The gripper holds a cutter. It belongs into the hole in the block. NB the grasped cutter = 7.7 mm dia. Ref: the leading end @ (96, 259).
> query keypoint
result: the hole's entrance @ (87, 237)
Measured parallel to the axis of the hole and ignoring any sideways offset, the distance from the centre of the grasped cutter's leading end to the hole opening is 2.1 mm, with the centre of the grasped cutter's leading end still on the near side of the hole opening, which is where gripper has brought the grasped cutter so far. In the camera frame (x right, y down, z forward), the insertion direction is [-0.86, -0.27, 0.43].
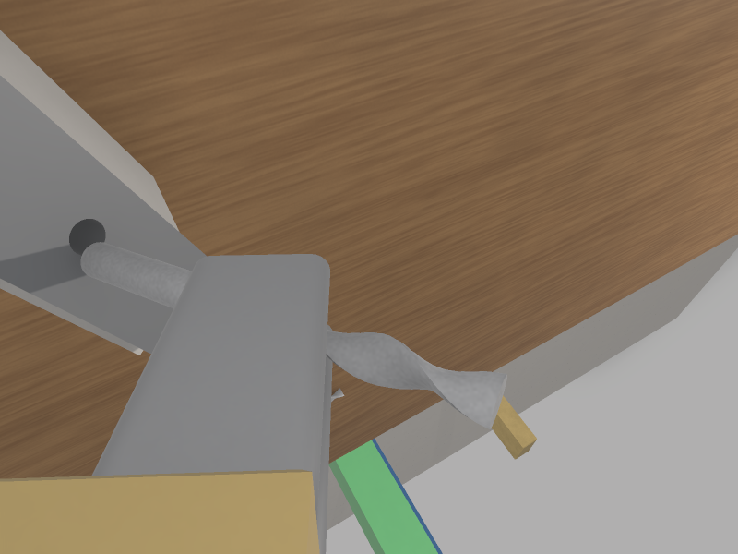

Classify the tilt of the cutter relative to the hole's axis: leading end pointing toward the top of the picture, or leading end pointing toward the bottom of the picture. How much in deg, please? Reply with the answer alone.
2° down

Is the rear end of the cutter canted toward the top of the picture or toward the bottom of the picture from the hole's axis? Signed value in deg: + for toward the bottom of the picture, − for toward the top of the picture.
-2

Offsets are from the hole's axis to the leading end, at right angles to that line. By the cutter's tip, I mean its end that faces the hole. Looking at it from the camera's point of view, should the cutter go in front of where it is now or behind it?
front

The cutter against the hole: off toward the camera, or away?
away

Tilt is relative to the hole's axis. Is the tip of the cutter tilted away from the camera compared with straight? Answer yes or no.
yes

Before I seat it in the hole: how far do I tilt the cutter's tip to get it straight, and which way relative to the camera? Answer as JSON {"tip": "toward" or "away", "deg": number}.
{"tip": "toward", "deg": 2}
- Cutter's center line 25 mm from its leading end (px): (177, 287)
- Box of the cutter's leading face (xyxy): [82, 245, 109, 273]
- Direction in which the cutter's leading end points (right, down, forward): [-0.86, -0.23, 0.46]
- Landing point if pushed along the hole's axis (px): (90, 256)
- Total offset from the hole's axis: 4.3 mm
